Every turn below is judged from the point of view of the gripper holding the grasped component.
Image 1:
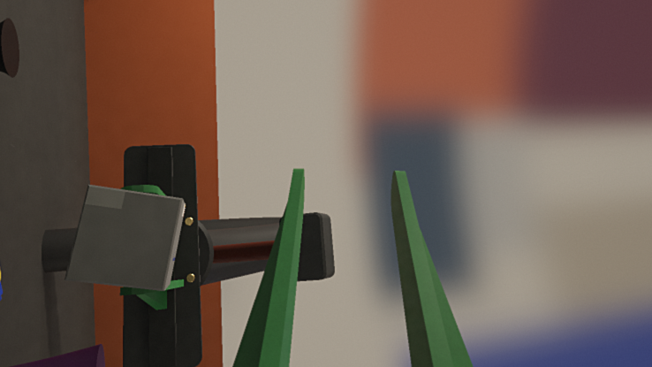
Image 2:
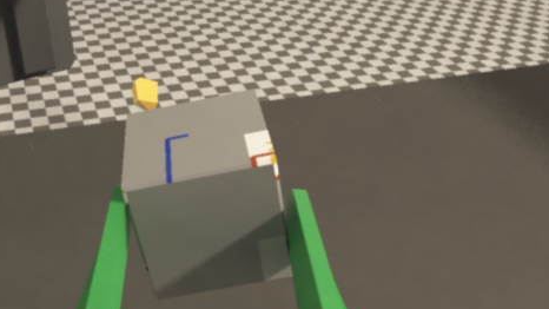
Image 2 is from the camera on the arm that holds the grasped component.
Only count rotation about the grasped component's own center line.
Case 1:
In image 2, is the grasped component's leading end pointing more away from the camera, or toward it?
away

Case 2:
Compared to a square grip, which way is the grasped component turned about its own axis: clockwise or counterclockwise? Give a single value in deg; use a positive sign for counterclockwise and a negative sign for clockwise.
13

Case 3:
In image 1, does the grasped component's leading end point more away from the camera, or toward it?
toward
